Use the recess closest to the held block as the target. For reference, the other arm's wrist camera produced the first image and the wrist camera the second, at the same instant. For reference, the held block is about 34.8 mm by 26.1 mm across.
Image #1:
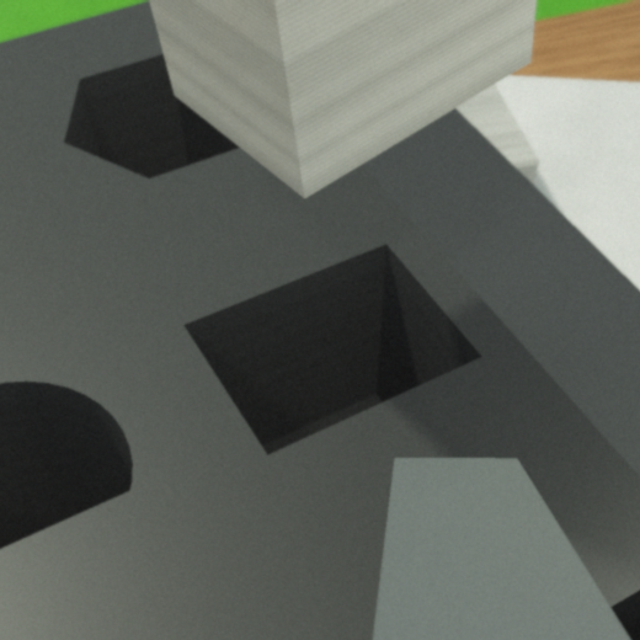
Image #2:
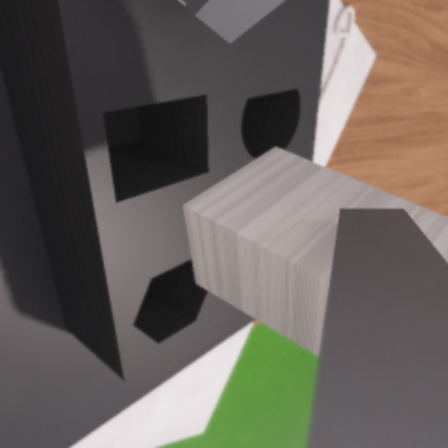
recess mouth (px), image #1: (332, 340)
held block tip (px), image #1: (352, 84)
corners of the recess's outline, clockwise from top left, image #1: (183, 324), (386, 243), (482, 356), (267, 455)
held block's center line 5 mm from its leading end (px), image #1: (348, 46)
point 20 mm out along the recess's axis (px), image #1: (332, 241)
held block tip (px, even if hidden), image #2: (234, 212)
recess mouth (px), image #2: (163, 146)
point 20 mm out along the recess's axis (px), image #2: (206, 166)
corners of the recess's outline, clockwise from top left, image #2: (102, 112), (207, 94), (208, 172), (115, 203)
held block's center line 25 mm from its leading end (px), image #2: (309, 250)
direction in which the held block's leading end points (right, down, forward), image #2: [-0.83, -0.41, 0.37]
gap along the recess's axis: 38.2 mm
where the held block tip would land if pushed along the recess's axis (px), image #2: (148, 168)
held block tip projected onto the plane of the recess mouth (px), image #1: (347, 302)
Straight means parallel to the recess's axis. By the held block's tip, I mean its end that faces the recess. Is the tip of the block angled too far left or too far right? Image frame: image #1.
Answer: Too far right
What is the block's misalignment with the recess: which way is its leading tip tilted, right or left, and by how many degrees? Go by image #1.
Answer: Right, 5.6 degrees
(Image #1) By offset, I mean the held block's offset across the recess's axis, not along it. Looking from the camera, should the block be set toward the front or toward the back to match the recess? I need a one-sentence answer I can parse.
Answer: It should be set toward the front.
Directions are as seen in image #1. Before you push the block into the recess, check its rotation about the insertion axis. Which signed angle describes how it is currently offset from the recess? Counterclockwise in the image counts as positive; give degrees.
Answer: +9.0°
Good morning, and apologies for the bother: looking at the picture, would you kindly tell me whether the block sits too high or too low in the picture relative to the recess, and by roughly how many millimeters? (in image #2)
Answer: Too low, by 8.1 mm
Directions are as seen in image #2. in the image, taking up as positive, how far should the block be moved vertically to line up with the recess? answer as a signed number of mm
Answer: +8.1 mm
